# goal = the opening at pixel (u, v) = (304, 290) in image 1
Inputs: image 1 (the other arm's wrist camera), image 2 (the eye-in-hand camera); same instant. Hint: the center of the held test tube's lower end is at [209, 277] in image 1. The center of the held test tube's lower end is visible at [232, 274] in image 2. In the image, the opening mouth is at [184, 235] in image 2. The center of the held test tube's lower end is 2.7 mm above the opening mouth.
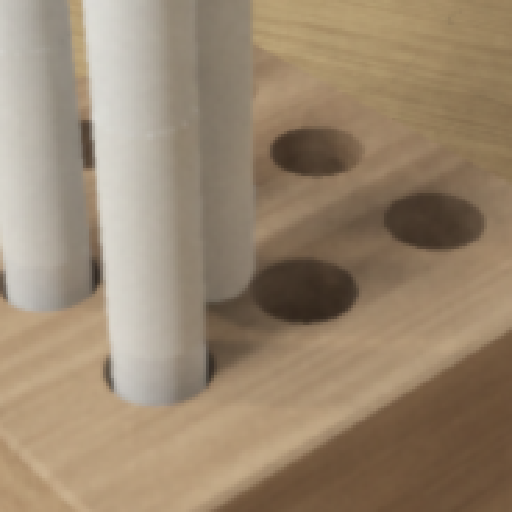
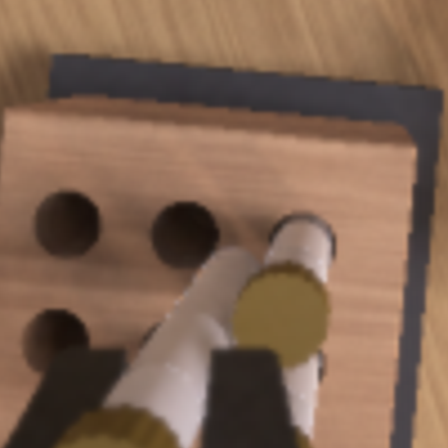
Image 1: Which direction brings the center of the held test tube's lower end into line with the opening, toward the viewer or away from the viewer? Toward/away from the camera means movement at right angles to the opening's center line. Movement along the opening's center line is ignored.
Away
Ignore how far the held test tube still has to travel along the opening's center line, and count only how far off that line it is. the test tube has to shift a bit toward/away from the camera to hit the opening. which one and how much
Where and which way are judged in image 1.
away, 2 mm
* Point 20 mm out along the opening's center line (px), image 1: [308, 102]
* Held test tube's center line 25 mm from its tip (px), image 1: [202, 31]
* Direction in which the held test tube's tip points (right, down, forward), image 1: [0.04, 0.81, 0.59]
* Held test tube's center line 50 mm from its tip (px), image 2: [180, 366]
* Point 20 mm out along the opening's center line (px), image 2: [162, 258]
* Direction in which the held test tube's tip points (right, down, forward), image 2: [0.00, 0.04, 1.00]
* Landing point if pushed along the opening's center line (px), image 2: [234, 271]
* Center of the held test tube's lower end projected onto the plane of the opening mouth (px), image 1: [210, 301]
